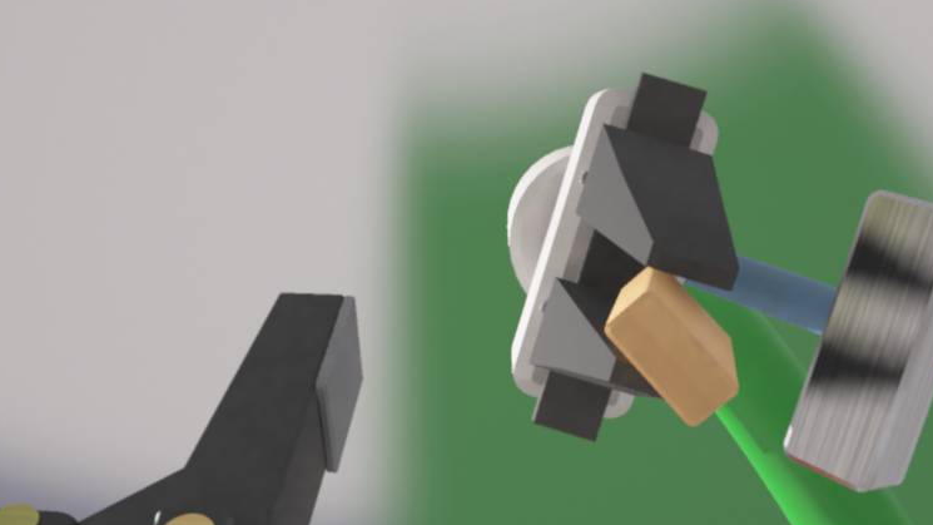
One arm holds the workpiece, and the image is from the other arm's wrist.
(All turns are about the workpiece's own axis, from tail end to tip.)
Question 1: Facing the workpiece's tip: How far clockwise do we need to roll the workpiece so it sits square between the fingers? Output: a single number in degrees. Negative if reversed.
-31
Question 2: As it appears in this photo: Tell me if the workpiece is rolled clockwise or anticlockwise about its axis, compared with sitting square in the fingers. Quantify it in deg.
clockwise, 31 deg
